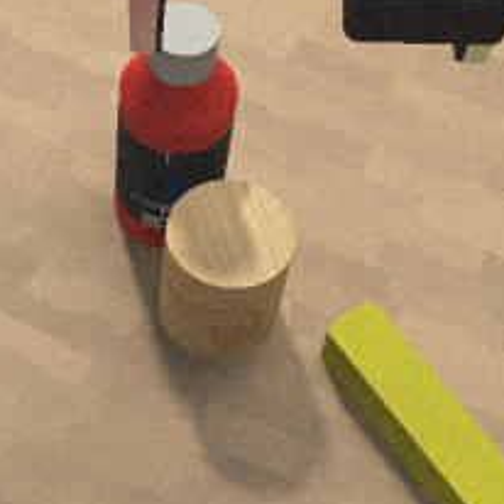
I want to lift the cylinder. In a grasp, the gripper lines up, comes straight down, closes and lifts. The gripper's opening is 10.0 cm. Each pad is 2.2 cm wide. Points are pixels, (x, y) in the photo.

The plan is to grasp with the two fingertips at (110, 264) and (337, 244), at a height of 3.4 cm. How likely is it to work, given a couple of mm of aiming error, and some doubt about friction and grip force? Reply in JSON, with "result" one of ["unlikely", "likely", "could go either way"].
{"result": "likely"}
